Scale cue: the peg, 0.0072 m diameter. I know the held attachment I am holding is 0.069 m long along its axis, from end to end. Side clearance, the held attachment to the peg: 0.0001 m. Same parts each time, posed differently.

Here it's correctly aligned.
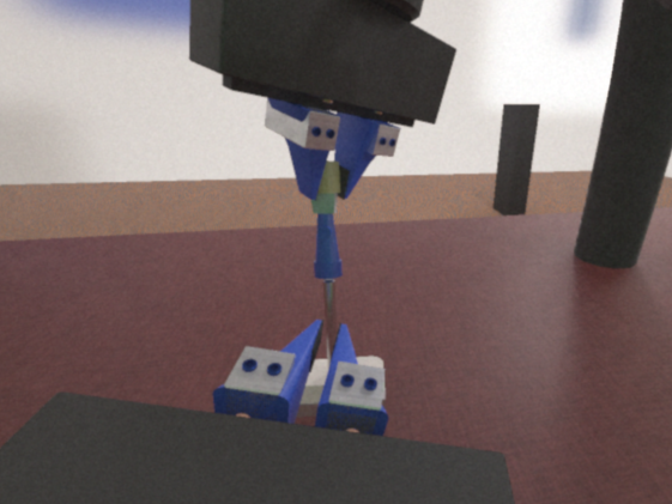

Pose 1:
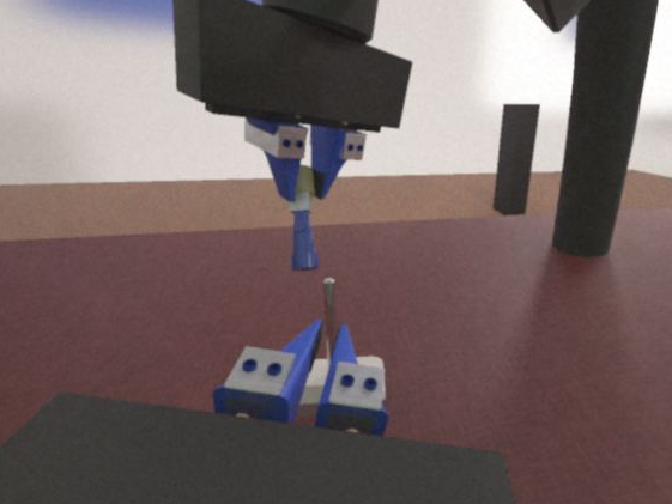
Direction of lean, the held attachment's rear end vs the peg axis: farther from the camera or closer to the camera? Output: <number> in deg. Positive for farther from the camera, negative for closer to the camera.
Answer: 19

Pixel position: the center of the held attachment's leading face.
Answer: [305, 269]

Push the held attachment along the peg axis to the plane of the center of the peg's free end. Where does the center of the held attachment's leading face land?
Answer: [306, 274]

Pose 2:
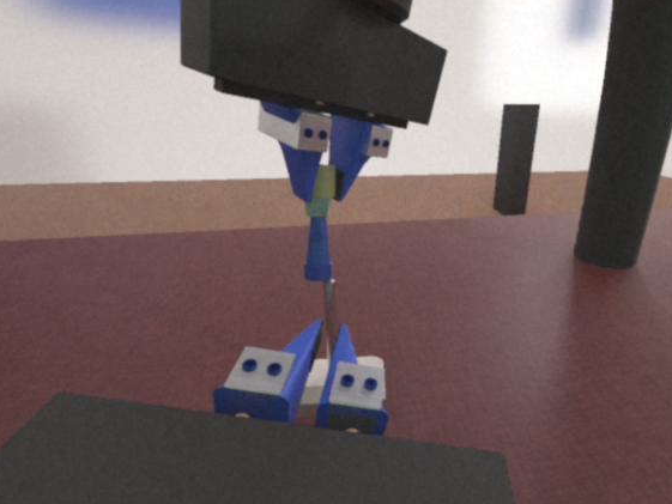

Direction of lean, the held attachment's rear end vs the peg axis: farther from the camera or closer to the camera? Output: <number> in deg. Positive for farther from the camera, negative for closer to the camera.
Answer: -2

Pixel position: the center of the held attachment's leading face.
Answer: [317, 277]

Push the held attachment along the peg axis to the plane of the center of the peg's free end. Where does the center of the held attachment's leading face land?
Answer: [317, 279]

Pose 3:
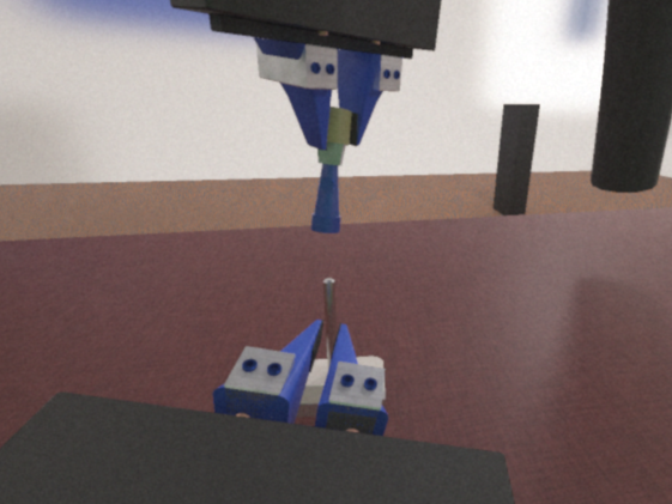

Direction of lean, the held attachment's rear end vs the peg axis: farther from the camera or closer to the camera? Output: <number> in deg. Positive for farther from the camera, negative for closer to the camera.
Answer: -4

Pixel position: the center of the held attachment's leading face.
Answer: [325, 230]

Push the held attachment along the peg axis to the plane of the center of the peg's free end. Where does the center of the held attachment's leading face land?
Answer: [328, 280]

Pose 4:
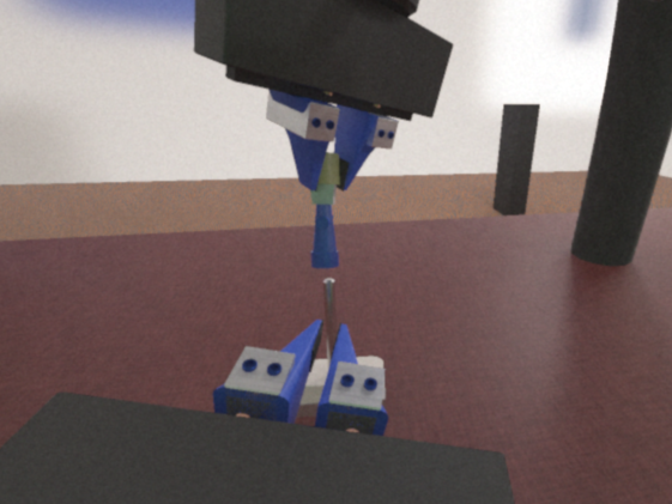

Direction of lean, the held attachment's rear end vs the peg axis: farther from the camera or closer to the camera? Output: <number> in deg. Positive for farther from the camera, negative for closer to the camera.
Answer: 1

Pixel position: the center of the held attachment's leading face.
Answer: [325, 266]

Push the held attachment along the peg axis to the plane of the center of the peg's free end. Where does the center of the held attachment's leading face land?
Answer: [325, 277]

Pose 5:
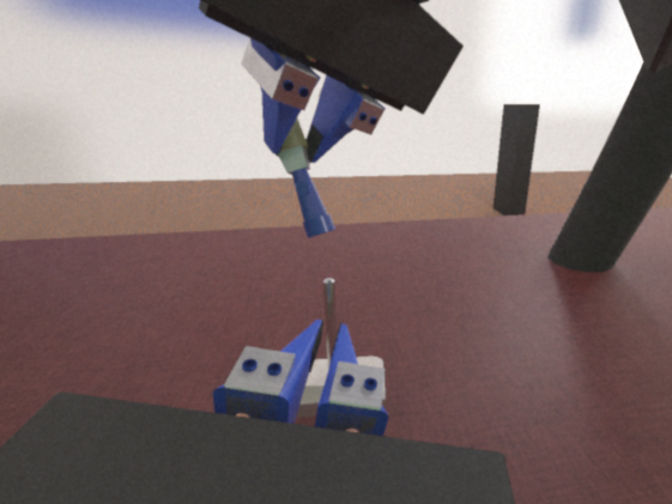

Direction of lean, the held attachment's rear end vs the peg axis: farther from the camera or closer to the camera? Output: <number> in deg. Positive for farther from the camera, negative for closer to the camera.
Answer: 7

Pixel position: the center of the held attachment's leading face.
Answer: [321, 233]

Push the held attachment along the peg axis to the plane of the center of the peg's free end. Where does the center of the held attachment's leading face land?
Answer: [324, 280]

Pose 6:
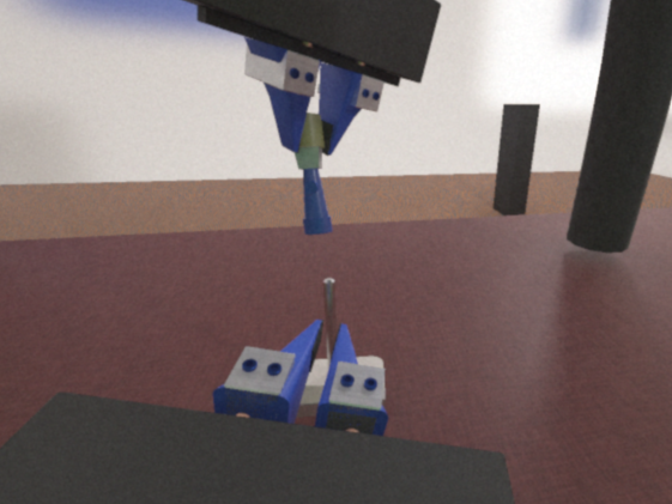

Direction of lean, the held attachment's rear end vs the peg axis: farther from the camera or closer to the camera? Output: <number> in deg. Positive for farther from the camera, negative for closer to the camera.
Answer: -1

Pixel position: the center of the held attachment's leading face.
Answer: [318, 232]

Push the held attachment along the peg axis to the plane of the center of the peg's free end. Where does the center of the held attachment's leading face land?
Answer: [321, 277]

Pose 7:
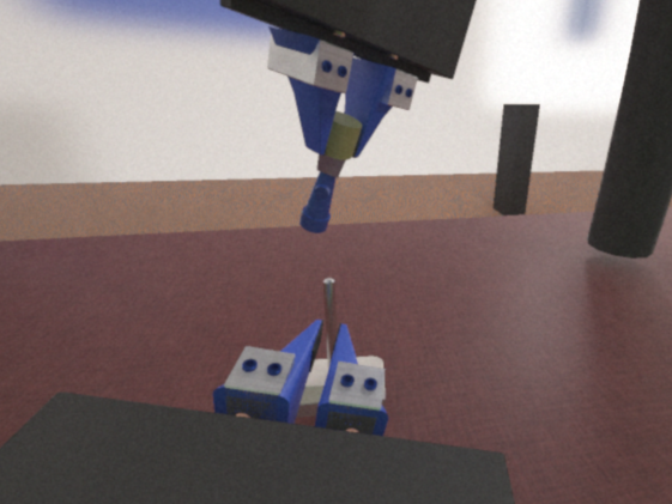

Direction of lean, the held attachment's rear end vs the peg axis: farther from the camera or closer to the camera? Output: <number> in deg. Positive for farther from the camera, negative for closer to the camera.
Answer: -31

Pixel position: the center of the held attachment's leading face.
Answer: [313, 225]

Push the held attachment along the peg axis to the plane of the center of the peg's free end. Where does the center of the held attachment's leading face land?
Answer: [316, 277]
